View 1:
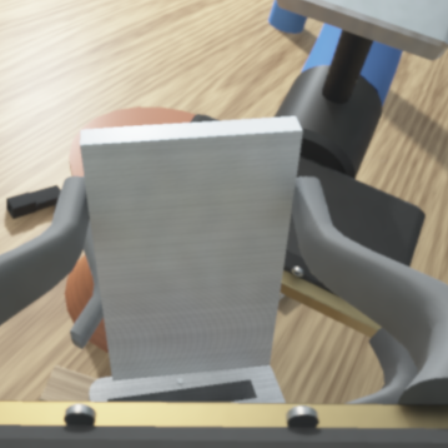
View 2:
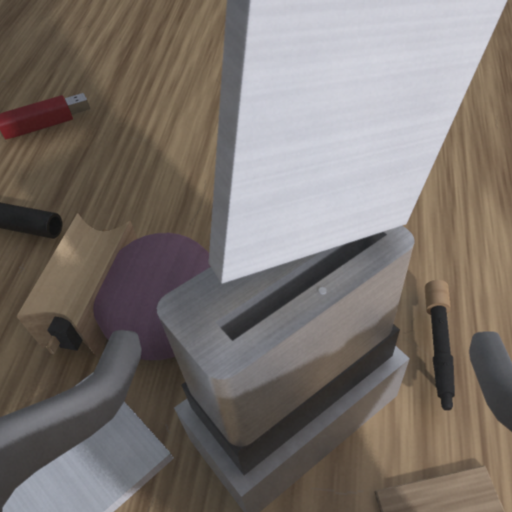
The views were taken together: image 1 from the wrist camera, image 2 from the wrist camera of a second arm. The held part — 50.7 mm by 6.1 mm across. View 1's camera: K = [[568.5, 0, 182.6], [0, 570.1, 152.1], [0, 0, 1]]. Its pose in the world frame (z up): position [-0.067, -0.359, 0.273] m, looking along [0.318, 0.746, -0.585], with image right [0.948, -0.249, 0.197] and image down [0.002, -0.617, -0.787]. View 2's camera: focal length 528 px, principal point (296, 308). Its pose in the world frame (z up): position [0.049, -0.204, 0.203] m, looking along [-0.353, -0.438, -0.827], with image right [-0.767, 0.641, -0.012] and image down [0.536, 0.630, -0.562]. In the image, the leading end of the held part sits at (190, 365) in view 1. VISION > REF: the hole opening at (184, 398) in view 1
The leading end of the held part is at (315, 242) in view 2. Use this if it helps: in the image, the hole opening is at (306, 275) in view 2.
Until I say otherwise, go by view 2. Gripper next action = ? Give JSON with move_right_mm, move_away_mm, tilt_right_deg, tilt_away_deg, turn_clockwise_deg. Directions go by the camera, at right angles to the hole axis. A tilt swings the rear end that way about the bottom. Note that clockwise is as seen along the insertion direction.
{"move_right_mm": -2.1, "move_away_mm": 2.1, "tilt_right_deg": -11, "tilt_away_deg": -5, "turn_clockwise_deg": -9}

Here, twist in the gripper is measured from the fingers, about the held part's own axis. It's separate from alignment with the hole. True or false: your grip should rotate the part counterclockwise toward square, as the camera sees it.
False

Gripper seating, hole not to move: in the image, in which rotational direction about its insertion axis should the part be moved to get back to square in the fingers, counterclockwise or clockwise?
Clockwise

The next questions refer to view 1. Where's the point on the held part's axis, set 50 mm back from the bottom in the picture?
(191, 257)

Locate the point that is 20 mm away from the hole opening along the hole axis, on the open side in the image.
(197, 364)

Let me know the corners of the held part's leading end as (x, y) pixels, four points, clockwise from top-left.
(112, 364), (265, 349), (269, 365), (112, 381)

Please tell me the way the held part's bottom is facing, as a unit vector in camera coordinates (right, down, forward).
[0.01, 0.81, 0.59]

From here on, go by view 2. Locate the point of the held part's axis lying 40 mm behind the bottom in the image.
(362, 75)

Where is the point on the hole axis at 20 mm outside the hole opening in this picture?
(306, 221)

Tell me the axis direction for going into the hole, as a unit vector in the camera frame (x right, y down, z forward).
[0.01, 0.56, 0.83]

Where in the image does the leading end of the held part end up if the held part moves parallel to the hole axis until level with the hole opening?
(314, 282)

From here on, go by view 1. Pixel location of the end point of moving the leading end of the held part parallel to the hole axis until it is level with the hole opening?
(181, 390)

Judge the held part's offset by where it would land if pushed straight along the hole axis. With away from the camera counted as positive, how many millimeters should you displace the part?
-2.4 mm

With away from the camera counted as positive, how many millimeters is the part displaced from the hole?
2.4 mm

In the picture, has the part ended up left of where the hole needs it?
Yes
